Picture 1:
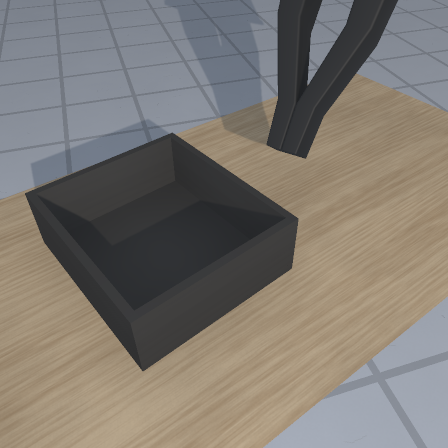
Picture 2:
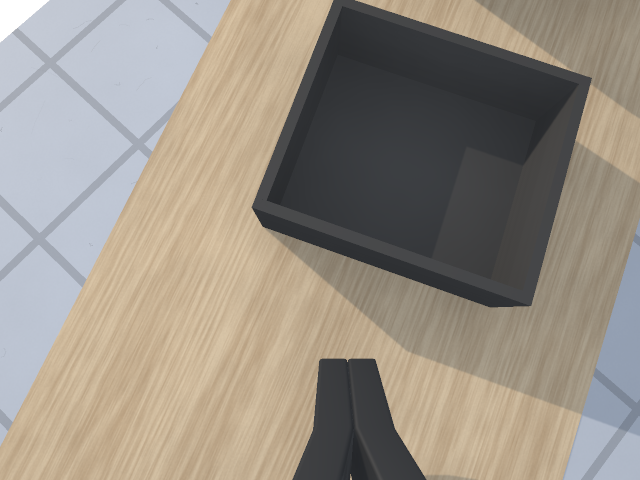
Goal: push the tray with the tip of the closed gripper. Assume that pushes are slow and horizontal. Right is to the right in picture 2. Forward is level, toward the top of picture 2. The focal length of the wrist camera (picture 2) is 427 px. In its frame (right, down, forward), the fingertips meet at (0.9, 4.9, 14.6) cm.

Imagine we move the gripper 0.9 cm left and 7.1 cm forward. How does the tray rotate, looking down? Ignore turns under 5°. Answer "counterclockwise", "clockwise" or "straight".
clockwise

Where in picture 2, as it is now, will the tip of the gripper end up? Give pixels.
(319, 182)

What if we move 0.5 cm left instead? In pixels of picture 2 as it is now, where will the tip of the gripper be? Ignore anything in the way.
(331, 384)

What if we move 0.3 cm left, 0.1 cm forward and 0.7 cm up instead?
(340, 382)
